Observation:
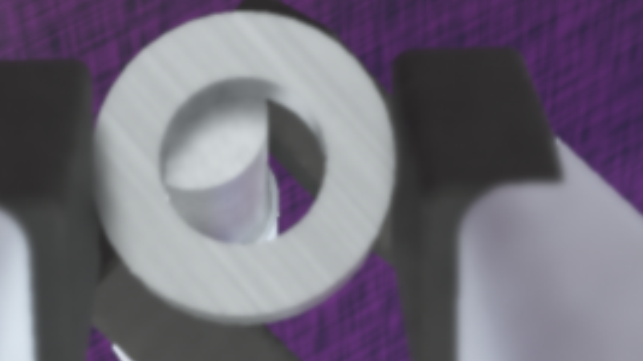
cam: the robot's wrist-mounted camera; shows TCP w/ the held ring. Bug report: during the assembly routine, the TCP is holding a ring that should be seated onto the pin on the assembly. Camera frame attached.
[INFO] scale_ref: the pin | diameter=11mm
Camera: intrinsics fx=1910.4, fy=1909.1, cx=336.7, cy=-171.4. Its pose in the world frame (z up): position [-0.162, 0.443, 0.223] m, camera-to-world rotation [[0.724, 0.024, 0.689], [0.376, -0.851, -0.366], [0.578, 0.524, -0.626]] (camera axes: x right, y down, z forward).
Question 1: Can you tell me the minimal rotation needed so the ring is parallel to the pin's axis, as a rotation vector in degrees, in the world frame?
[0, 1, -1]
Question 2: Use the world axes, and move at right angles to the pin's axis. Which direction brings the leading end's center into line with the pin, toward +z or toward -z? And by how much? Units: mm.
5.5 mm -z
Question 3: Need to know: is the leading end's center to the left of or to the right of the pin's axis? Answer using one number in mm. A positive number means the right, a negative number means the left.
3.9
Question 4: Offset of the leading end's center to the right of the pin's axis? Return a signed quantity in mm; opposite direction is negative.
3.9
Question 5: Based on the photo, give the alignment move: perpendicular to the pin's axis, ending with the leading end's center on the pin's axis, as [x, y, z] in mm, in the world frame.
[-2.0, 1.7, -5.5]
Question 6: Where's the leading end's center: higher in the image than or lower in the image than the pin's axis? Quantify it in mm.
4.6 mm lower
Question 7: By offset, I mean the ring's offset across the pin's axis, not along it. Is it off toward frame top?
No
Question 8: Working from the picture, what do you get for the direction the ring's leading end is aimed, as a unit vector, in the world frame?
[0.65, -0.64, -0.41]
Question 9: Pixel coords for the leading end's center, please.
(245,175)
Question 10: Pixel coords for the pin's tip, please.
(194,116)
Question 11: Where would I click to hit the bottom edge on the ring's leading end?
(243,324)
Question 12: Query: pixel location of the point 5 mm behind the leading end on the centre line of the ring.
(243,163)
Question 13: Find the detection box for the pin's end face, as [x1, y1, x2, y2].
[121, 45, 267, 189]
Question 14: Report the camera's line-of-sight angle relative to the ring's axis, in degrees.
10
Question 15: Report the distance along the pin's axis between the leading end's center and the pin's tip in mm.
Unclear when looking along the axis: roughly 0 to 14 mm. A look from the side would settle it.
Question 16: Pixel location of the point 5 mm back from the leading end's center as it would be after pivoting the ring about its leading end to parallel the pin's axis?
(245,163)
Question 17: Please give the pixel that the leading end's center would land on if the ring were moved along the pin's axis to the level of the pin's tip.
(245,177)
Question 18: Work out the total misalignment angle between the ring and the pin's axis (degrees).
1
